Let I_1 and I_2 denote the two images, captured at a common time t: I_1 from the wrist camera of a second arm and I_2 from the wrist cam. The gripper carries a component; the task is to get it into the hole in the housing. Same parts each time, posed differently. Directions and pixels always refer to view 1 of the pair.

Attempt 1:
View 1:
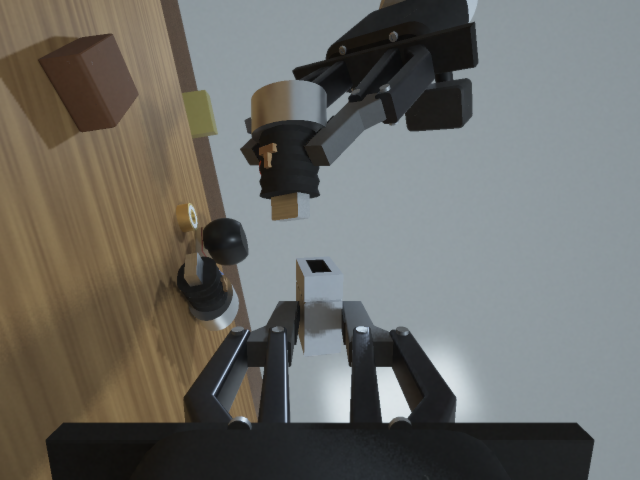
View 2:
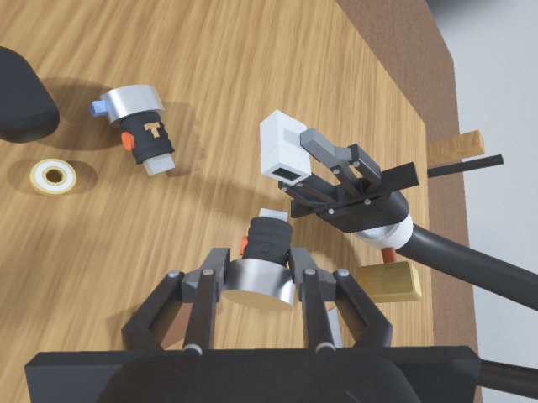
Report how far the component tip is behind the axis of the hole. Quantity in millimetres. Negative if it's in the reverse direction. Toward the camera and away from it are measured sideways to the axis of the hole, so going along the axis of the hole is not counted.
-1.4
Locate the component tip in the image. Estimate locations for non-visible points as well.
(290, 219)

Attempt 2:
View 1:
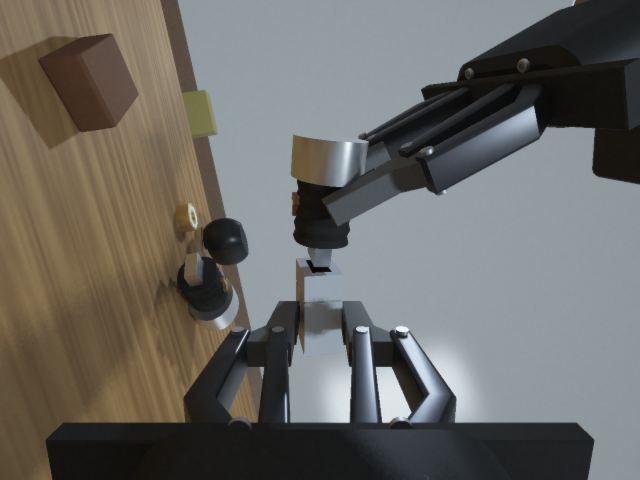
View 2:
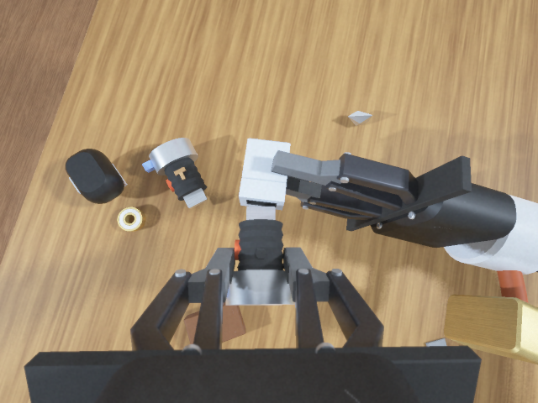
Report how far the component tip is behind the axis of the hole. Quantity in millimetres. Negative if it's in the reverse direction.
0.0
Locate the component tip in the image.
(318, 259)

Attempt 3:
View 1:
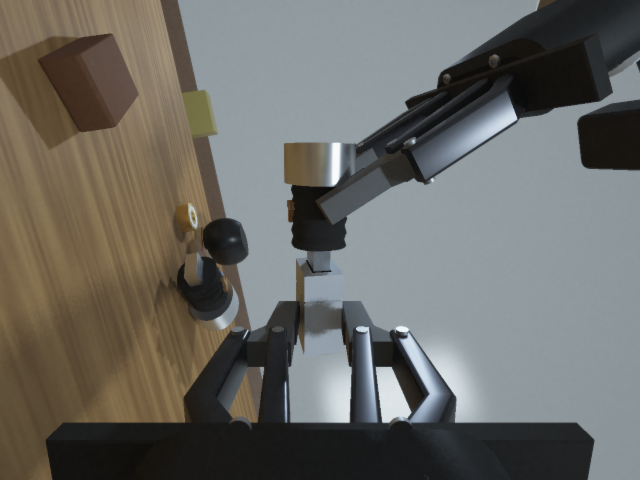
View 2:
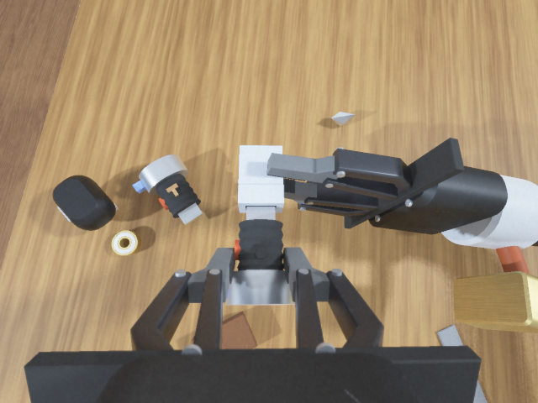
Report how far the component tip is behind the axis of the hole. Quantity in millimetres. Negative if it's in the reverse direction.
0.0
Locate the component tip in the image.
(318, 265)

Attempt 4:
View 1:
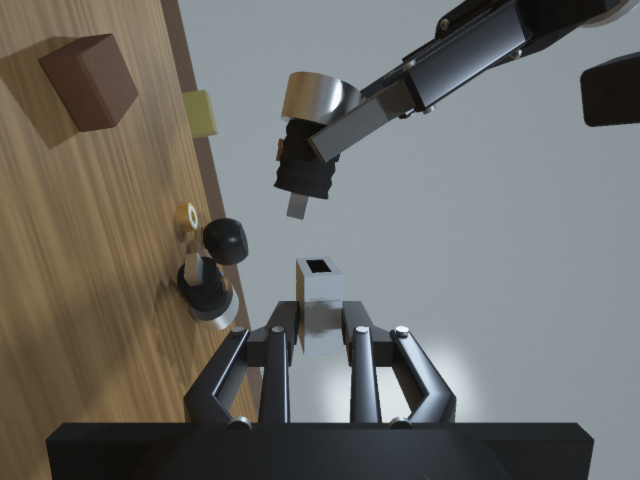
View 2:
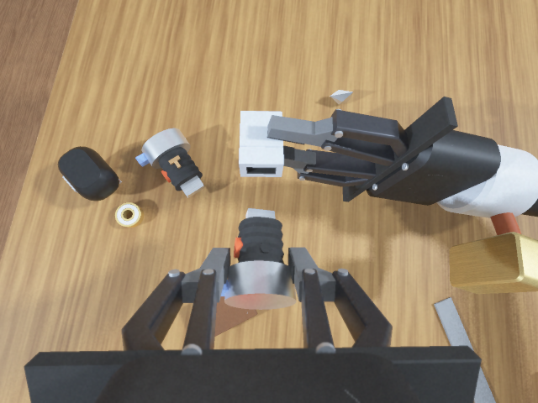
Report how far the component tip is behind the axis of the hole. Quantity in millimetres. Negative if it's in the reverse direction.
-1.2
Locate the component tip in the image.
(296, 215)
